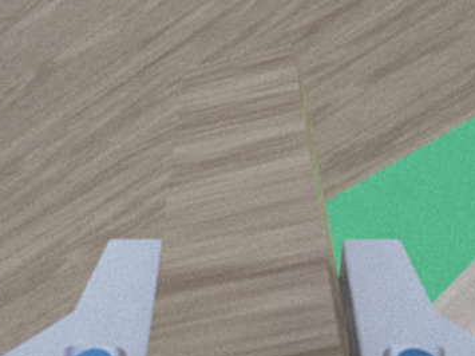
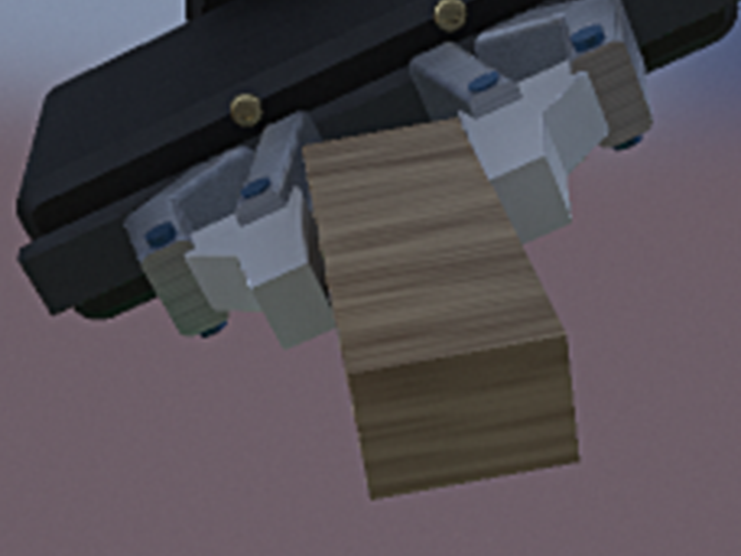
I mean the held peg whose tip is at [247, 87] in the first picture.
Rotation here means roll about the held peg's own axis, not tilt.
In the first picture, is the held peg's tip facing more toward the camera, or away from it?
away
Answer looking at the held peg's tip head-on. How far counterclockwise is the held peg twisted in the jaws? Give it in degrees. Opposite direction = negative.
-15
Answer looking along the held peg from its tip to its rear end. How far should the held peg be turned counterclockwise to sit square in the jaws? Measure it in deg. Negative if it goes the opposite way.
15
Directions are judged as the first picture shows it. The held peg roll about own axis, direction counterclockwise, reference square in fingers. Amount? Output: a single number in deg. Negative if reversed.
15
